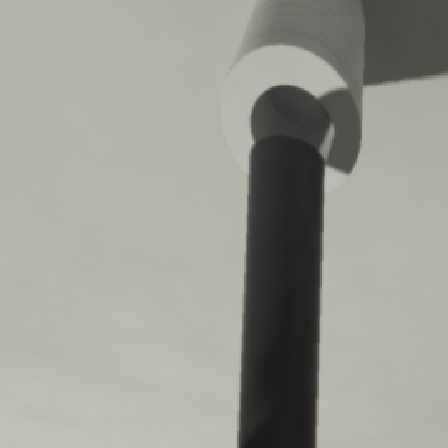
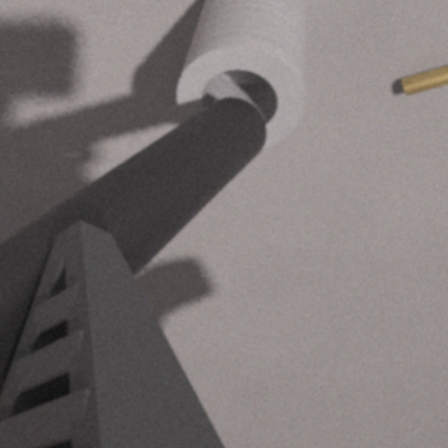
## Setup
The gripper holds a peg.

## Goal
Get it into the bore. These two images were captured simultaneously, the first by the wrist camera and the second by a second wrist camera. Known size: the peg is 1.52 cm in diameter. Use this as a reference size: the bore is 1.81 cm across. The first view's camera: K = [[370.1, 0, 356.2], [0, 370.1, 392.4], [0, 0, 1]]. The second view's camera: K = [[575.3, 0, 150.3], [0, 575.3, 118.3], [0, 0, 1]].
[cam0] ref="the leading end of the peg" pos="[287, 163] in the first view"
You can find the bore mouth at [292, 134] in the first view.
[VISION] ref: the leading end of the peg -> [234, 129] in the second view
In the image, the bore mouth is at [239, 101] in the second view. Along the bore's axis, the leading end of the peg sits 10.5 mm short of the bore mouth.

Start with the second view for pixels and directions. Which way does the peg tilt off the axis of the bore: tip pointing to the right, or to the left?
right
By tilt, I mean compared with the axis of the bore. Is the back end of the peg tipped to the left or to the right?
left
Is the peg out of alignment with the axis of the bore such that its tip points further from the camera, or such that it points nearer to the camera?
further
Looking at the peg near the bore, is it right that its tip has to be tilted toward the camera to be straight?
Yes
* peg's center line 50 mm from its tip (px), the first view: [279, 408]
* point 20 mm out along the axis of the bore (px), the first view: [281, 193]
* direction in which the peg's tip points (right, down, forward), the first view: [0.02, -1.00, 0.06]
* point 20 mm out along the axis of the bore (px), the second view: [229, 156]
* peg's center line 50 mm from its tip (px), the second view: [110, 229]
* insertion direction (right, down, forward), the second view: [0.22, -0.60, 0.77]
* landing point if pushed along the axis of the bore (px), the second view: [238, 102]
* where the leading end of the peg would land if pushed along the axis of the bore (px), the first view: [293, 134]
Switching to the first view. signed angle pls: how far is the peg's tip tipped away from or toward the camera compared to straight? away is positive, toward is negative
-23°
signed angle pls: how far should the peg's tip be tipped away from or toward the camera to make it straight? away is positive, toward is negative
+23°
